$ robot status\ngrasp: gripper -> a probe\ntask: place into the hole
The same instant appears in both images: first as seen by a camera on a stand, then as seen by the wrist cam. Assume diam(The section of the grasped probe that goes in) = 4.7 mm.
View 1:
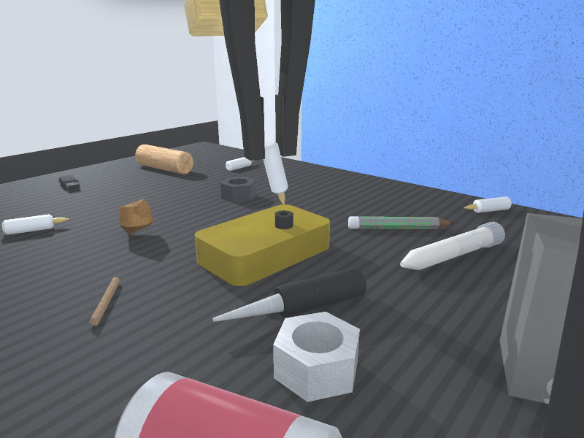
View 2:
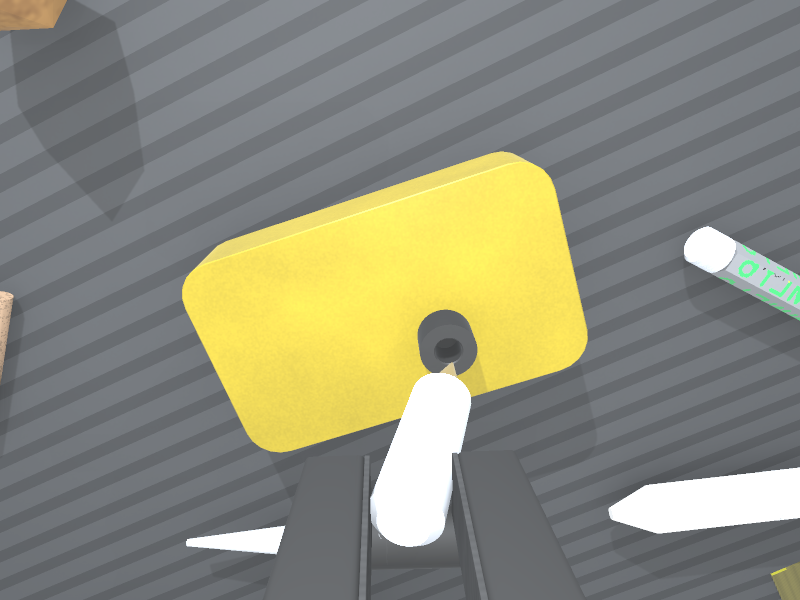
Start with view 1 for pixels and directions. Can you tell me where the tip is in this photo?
[284, 205]
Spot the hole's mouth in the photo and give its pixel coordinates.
[284, 213]
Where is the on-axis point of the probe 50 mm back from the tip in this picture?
[268, 144]
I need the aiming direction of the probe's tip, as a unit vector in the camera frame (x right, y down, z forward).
[0.20, 0.83, 0.53]
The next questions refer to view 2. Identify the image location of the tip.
[451, 363]
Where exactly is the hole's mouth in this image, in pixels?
[448, 351]
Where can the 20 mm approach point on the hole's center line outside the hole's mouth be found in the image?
[459, 392]
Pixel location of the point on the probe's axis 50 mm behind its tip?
[403, 523]
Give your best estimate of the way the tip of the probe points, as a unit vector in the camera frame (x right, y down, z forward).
[0.23, -0.40, 0.89]
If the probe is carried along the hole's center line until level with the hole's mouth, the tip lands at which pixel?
[448, 351]
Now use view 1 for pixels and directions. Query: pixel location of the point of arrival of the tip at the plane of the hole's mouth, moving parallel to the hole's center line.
[284, 213]
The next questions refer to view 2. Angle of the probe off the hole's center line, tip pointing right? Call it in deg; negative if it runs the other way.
16
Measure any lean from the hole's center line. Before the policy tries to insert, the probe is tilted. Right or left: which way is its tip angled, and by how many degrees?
Right, 16 degrees
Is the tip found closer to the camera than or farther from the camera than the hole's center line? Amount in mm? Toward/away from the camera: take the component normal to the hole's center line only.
0.0 mm
